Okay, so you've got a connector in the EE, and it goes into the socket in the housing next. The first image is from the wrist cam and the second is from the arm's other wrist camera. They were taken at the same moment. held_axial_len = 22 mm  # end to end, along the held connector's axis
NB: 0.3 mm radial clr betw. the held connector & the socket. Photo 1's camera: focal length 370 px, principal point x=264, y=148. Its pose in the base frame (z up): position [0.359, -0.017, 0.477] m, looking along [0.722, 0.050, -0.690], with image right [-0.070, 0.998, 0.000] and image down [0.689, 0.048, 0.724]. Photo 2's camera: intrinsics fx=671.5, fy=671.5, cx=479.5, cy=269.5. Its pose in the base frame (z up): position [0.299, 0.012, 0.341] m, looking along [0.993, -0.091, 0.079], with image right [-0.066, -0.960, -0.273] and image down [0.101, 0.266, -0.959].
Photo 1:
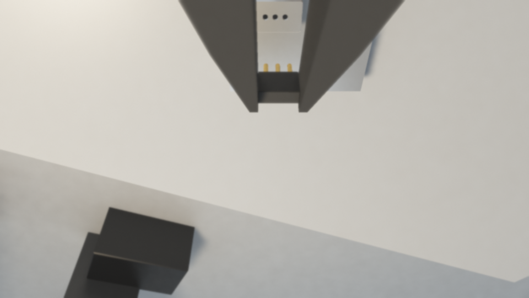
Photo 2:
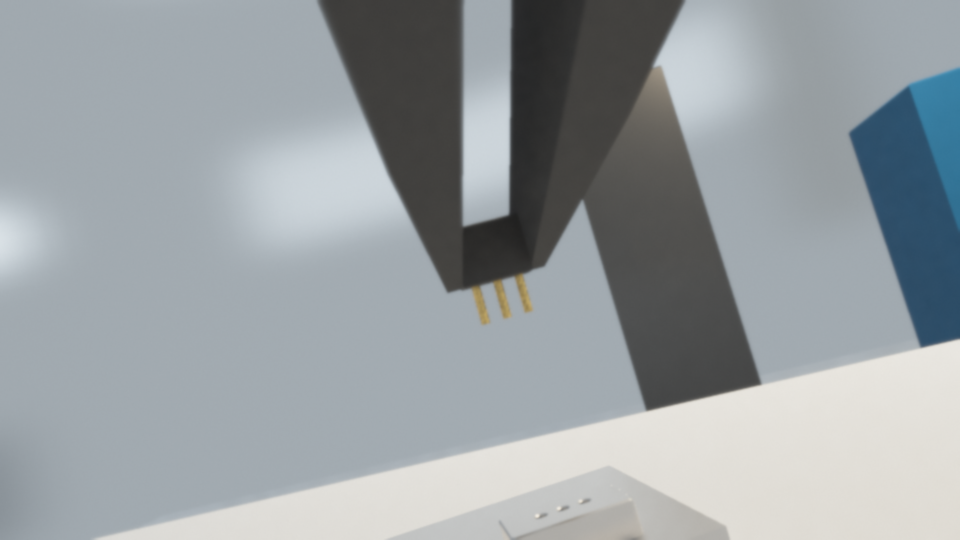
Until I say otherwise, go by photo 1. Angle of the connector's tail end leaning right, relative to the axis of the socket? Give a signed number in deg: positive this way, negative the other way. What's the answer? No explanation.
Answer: 0
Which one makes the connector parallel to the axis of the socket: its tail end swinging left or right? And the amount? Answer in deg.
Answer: 0°
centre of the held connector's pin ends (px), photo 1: x=277, y=65
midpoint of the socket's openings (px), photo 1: x=275, y=17
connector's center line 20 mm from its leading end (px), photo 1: x=278, y=94
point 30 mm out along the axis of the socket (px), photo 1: x=276, y=48
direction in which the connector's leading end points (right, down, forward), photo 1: [0.00, -0.72, 0.69]
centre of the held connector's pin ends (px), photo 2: x=507, y=318
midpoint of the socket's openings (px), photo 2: x=562, y=508
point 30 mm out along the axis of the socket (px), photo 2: x=524, y=375
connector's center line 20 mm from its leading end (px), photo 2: x=483, y=232
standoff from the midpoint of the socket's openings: 43.3 mm
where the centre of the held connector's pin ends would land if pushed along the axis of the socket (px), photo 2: x=562, y=508
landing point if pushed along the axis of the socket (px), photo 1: x=275, y=17
